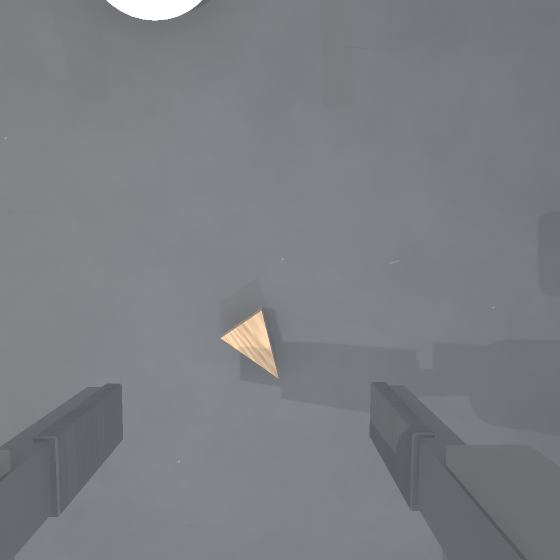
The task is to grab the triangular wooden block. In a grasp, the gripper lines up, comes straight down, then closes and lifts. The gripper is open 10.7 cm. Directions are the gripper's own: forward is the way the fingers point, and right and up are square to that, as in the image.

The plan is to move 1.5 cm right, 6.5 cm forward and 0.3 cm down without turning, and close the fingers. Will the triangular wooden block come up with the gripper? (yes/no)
no

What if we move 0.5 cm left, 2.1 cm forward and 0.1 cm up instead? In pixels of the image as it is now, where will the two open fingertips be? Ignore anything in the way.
[132, 389] and [346, 388]

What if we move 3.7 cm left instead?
[36, 412] and [286, 410]
